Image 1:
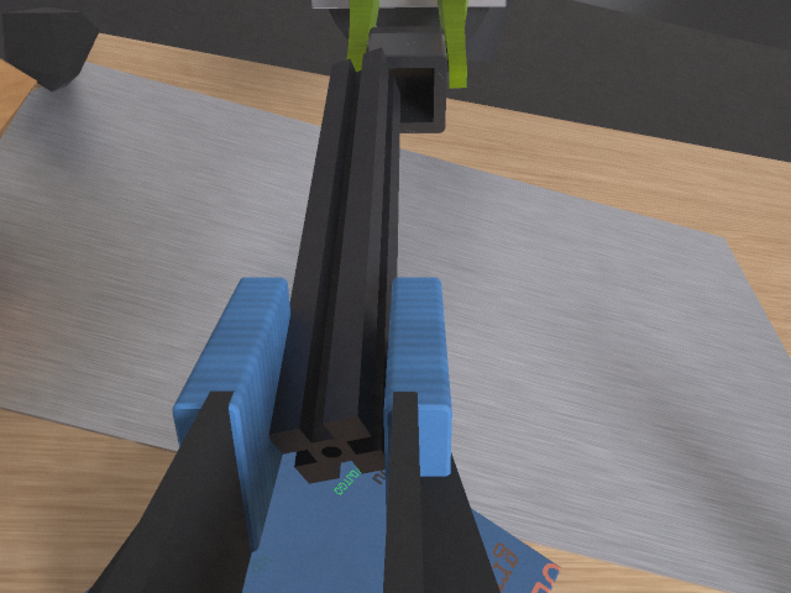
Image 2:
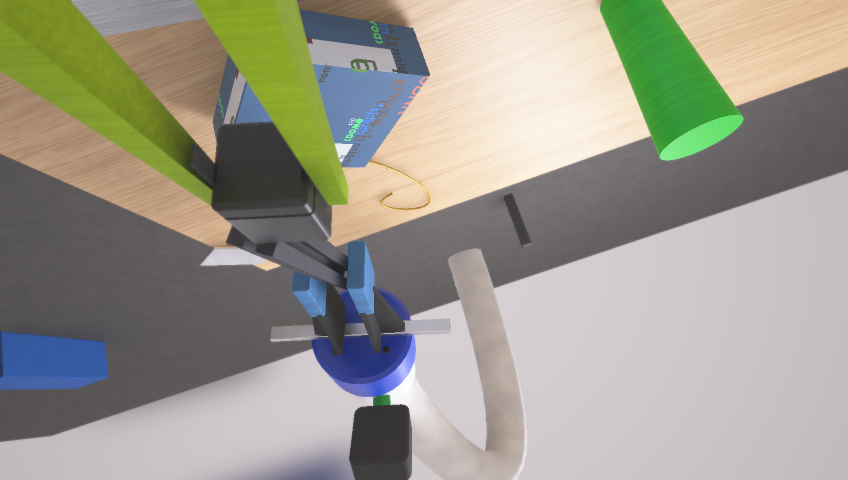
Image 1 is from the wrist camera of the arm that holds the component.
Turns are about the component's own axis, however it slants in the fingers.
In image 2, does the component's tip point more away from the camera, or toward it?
toward

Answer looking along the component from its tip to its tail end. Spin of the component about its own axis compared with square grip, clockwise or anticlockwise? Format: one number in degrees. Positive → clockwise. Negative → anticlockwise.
+20
